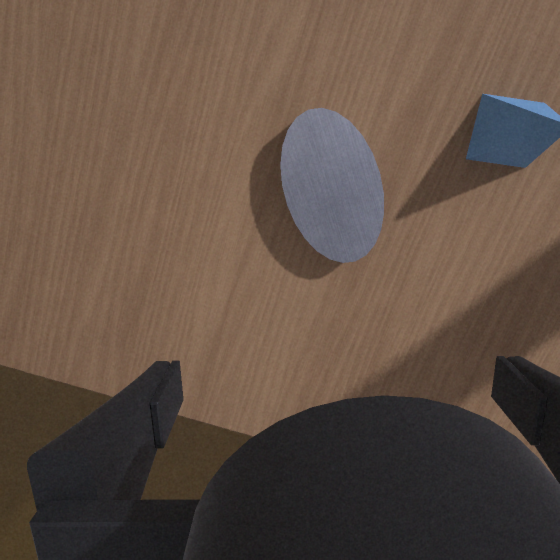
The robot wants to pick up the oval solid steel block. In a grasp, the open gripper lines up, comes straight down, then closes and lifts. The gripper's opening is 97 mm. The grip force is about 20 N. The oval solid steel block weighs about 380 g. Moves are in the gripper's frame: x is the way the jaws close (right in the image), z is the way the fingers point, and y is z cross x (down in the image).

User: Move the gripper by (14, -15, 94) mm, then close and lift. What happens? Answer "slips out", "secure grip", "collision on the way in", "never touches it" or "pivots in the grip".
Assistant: never touches it

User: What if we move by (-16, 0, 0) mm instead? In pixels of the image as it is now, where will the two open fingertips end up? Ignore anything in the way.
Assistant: (132, 380) and (442, 376)
